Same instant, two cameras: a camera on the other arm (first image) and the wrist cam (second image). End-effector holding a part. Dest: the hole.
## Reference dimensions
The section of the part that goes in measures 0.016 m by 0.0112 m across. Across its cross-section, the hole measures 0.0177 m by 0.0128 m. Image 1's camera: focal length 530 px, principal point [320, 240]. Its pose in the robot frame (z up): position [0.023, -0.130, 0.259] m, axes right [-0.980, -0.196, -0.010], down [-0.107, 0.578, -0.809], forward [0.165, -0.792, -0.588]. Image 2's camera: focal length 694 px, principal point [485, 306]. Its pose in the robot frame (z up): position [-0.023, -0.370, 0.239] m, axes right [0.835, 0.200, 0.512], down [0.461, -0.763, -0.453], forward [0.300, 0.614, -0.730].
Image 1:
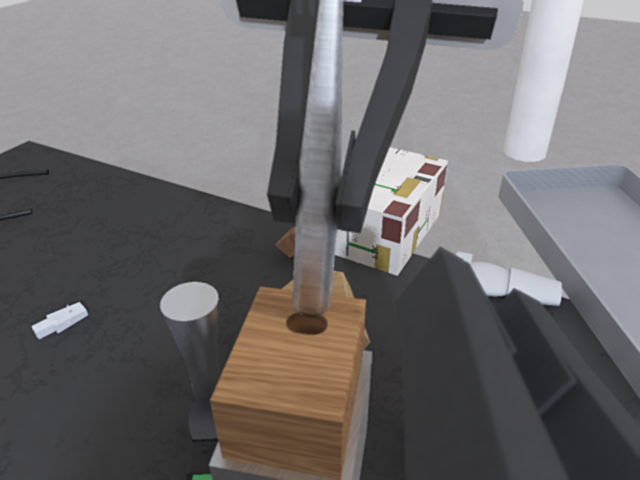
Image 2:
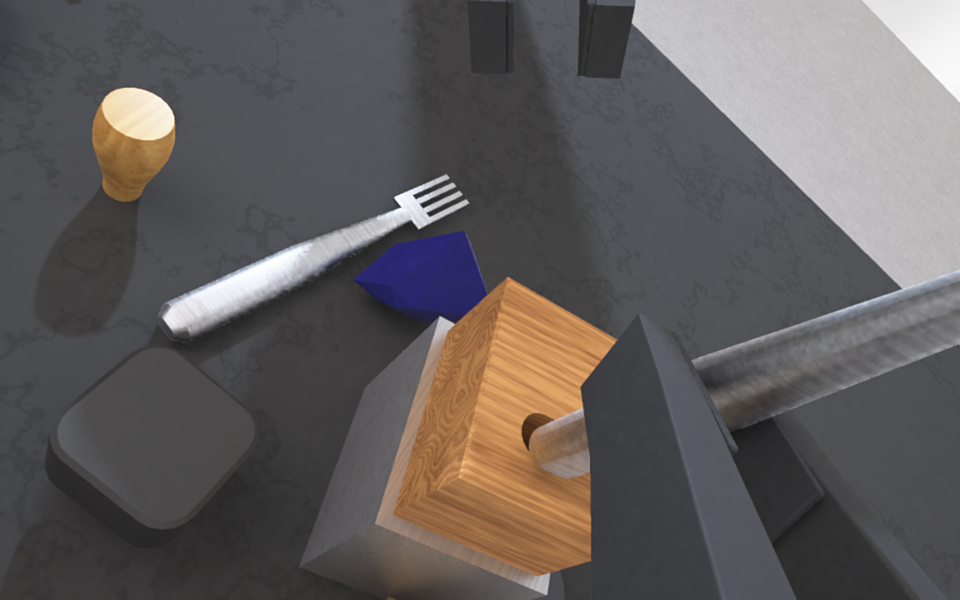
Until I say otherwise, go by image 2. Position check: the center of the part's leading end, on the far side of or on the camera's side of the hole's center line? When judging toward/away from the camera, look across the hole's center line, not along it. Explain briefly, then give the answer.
Image 2: leading end at [548, 454], hole at [549, 440]
Image 1: leading end at [310, 312], hole at [306, 323]
Let g be the gap along the axis, d the offset away from image 2's camera, and s the offset downward in image 2
s ≈ 3.0 mm
In image 2 it looks -2.0 mm out along the axis: 0.66 g + 0.75 d - 0.01 s = -2.0
In image 1 it looks 4.4 mm out along the axis: 0.71 g - 0.37 d + 0.6 s = 4.4
Solving: g = 1.6 mm, d = -4.0 mm
Answer: Camera's side
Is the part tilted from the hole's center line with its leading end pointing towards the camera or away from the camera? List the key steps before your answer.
Leading end at [548, 454]
50 mm back along its center line: [682, 406]
If it were straight, that would be at [694, 380]
The difference has a component of 20.8 px towards the camera
At about 3.16 px/mm, that's 20.8 / 3.16 = 6.6 mm
Its rear end leans asin(6.6 / 50) = 8° that way, so its leading end points away from the camera
Answer: Away
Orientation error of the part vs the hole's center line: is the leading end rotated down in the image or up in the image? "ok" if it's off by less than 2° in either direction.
Up
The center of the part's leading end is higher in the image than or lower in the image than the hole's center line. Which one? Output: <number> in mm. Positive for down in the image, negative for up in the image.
+3.0
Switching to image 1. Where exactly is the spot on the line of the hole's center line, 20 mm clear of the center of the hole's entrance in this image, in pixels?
[305, 286]
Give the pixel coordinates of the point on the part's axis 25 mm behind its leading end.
[314, 261]
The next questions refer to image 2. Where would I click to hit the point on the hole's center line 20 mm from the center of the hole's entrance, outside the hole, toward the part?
[598, 414]
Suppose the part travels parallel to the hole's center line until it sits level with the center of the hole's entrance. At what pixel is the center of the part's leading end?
[545, 456]
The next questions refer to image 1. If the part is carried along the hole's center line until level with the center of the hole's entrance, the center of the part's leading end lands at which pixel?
[310, 315]
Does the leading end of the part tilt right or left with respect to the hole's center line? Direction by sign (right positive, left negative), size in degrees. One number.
-4
